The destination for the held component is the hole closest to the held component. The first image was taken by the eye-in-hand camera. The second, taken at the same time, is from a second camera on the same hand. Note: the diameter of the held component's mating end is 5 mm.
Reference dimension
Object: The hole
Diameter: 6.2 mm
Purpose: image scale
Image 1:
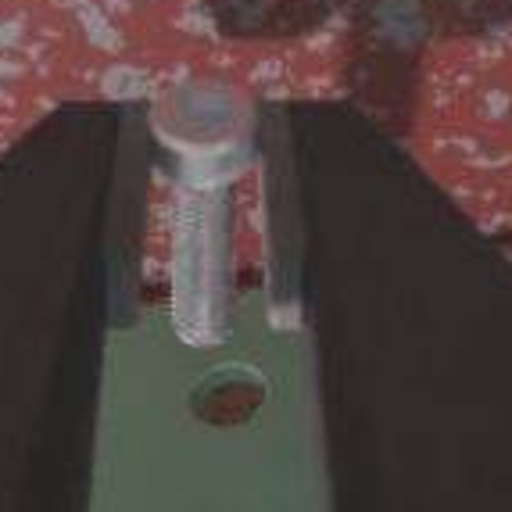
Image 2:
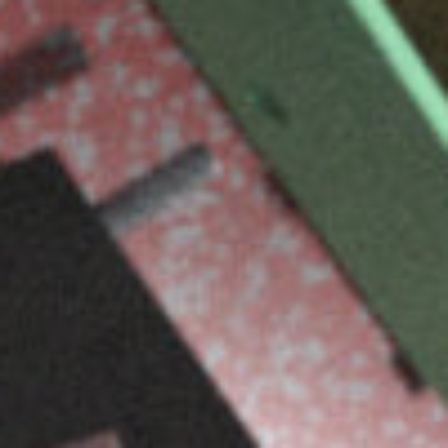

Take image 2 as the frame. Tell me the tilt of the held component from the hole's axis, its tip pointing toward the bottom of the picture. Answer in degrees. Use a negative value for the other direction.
10
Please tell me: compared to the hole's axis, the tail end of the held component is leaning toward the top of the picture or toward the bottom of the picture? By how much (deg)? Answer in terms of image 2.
Up, 10 degrees
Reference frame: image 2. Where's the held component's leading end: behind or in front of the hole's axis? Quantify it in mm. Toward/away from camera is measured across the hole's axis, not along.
0.0 mm
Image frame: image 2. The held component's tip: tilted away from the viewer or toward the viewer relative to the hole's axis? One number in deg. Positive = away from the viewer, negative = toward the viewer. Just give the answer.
7
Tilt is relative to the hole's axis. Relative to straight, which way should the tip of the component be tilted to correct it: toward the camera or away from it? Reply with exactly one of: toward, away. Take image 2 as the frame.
toward
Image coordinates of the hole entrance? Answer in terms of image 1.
(227, 394)
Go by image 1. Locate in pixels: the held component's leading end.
(204, 323)
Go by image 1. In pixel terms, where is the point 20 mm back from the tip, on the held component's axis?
(204, 141)
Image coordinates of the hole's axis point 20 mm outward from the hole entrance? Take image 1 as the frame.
(174, 232)
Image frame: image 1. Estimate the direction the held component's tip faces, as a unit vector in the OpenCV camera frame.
[0.00, 0.71, 0.71]
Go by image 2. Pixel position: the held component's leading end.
(206, 159)
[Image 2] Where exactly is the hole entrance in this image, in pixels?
(266, 104)
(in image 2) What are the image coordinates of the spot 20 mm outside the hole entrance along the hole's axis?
(136, 223)
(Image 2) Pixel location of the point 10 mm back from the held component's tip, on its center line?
(133, 204)
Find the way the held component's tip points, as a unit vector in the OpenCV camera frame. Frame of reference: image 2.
[0.85, -0.48, 0.22]
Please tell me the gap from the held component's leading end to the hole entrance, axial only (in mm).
9.3 mm
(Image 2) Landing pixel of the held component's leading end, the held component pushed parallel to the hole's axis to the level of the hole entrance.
(267, 104)
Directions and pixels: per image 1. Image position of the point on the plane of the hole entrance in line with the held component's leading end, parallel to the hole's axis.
(227, 394)
